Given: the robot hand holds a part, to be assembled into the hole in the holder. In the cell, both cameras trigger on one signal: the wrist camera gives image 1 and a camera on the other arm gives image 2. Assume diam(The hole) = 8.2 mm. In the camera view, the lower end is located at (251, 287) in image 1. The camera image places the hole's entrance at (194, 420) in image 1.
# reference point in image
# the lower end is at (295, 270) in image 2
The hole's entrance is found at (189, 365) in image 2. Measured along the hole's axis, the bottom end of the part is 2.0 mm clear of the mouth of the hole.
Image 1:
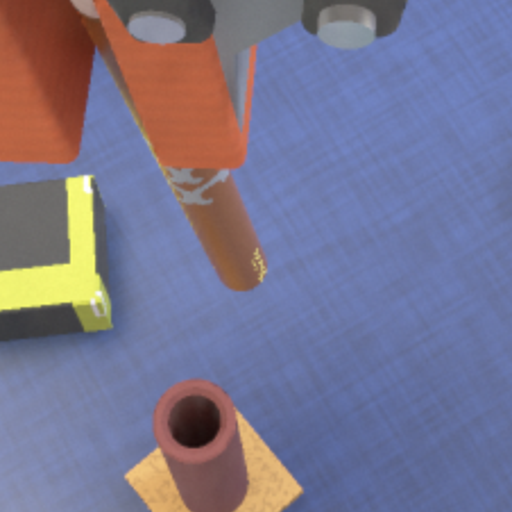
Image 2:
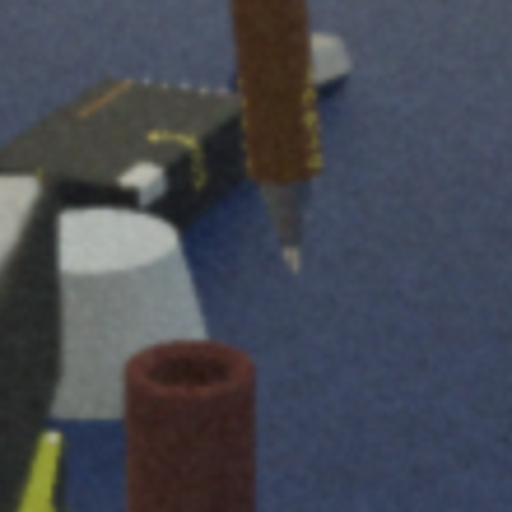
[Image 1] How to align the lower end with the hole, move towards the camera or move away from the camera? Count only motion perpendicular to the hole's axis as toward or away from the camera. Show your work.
Image 1: lower end at (251, 287), hole at (194, 420)
Image 2: lower end at (295, 270), hole at (189, 365)
Let g be the gap along the axis, d the offset away from image 1's camera, and s the offset to the right in image 1
s ≈ 12.7 mm
In image 1 it looks 16.3 mm out along the axis: 0.23 g + 0.97 d - 0.11 s = 16.3
In image 2 it looks 9.8 mm out along the axis: 0.91 g + 0.42 d + 0.03 s = 9.8
Solving: g = 2.2 mm, d = 17.7 mm
=> Towards
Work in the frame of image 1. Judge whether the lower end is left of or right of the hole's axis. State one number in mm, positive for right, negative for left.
12.7
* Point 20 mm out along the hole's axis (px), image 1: (184, 387)
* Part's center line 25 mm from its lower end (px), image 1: (228, 238)
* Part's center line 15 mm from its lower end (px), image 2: (282, 135)
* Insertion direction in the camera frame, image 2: [0.00, 0.93, 0.37]
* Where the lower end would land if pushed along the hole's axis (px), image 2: (295, 287)
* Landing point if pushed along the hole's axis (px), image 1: (252, 291)
